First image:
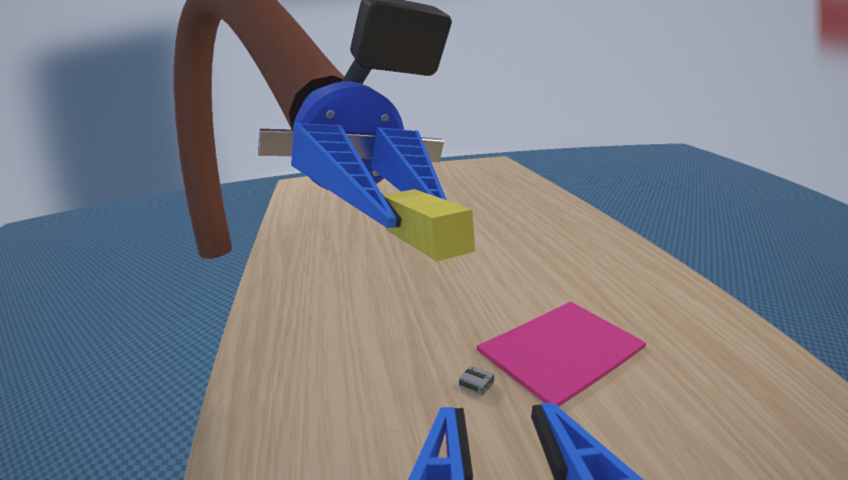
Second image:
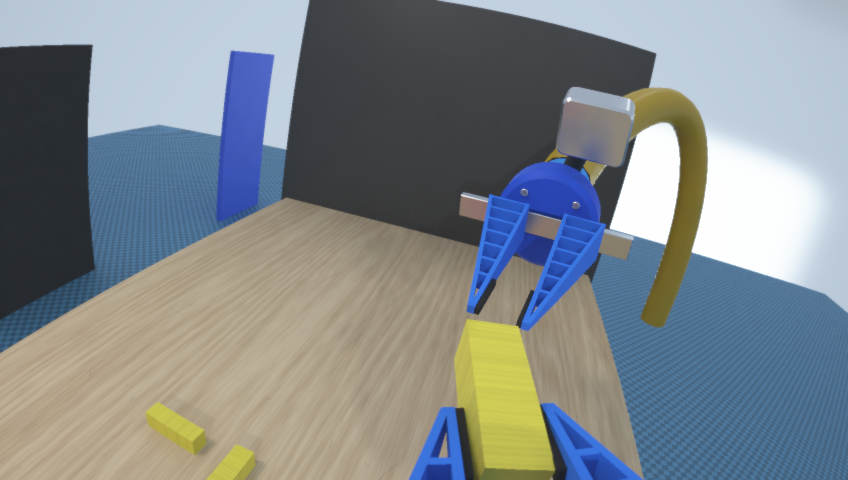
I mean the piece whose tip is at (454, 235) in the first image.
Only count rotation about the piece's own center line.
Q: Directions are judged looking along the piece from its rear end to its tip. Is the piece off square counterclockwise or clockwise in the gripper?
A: Clockwise

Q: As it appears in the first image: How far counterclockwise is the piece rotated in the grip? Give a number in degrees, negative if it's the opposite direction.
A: +11

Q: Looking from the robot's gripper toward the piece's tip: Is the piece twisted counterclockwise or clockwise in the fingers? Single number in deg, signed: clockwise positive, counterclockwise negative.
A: +11

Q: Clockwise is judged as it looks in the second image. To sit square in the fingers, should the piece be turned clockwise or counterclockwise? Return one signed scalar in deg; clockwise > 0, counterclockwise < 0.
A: -11
